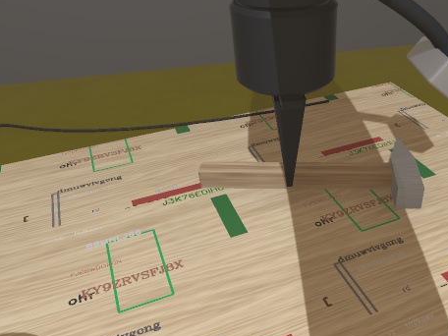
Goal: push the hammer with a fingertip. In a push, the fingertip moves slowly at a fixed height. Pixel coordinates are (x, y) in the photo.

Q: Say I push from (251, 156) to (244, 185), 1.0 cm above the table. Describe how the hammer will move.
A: It slides, and turns counterclockwise by about 15° (seen from above).
